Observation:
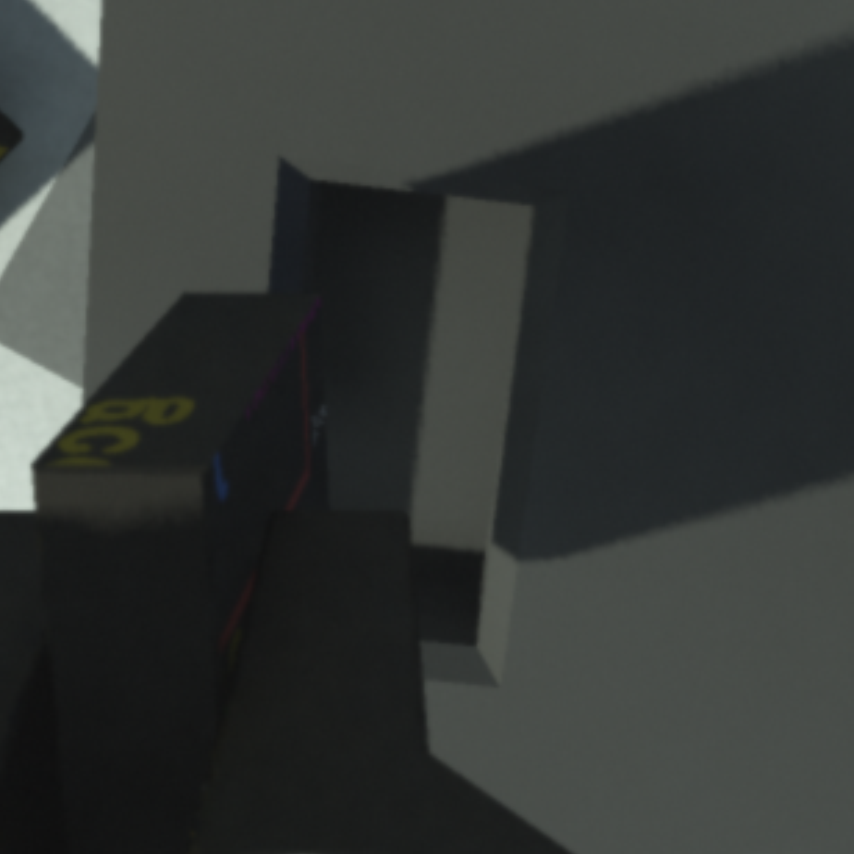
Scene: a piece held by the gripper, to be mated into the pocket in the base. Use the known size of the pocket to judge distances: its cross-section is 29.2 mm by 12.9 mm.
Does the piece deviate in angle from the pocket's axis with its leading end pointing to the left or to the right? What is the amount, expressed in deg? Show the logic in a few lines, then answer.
Leading end at [264, 499]
20 mm back along its center line: [165, 682]
If it were straight, that would be at [198, 710]
The difference has a component of 38.5 px to the left
At about 23.28 px/mm, that's 38.5 / 23.28 = 1.7 mm
Its back end leans asin(1.7 / 20) = 5° that way, so its leading end points to the right
Final answer: Right, 5 degrees
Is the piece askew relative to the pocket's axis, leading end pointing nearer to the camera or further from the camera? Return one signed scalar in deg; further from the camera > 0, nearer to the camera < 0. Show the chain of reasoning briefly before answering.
Leading end at [264, 499]
20 mm back along its center line: [165, 682]
If it were straight, that would be at [198, 710]
The difference has a component of 20.1 px nearer to the camera
At about 19.72 px/mm, that's 20.1 / 19.72 = 1.0 mm
Its back end leans asin(1.0 / 20) = 3° that way, so its leading end points further from the camera
Final answer: +3
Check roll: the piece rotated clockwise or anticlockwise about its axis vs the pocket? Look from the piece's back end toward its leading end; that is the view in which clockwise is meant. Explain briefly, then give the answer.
Across its leading end, its midline runs from [198, 498] to [330, 500]
Matched to the pocket, that would run from [198, 490] to [329, 509]
So it's rolled about 8° anticlockwise
Final answer: Anticlockwise
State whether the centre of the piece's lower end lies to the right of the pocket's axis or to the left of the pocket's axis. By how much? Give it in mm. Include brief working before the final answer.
Leading end at [264, 499], pocket at [395, 436]
Gap along the axis ≈ 9.3 mm
Pushed straight in, it lands at [287, 426]
Its miss has a component of 107.9 px to the left
Scale that way ≈ 17.11 px/mm
Offset = 107.9 / 17.11 = 6.3 mm
Final answer: Left, 6.3 mm
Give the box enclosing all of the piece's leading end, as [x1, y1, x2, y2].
[185, 290, 338, 696]
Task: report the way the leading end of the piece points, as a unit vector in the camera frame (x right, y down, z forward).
[0.04, -0.27, 0.96]
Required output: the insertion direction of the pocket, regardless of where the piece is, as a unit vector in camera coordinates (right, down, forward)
[-0.02, -0.33, 0.94]
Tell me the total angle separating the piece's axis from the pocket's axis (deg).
6 degrees
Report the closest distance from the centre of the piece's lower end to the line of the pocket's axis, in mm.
6.4 mm
